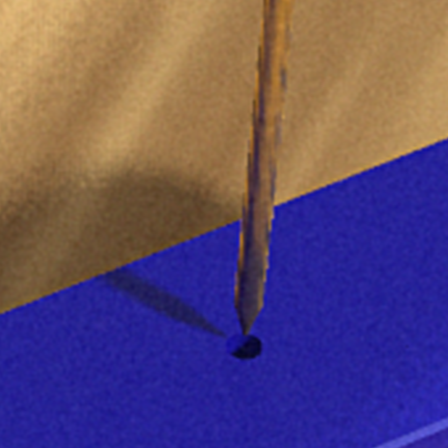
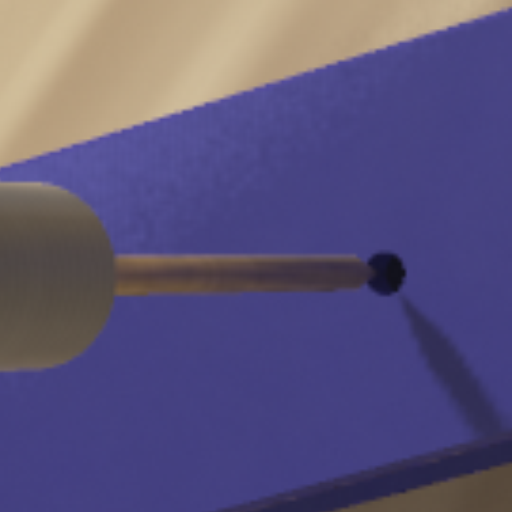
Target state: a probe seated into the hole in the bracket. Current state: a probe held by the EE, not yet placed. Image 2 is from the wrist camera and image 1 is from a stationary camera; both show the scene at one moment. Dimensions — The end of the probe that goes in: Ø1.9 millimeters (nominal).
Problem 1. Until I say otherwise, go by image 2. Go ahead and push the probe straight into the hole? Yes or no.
Yes. It's lined up and straight, so push it straight in.
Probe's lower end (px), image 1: (245, 334)
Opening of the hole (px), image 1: (244, 346)
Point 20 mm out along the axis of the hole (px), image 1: (267, 119)
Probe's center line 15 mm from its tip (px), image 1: (262, 164)
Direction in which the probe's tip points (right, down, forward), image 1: [0.01, 0.70, 0.71]
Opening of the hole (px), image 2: (384, 273)
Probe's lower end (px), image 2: (375, 272)
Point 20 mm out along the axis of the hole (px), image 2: (196, 274)
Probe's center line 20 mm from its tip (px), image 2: (184, 274)
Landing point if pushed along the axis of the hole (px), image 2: (385, 272)
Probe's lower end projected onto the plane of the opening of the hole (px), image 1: (243, 346)
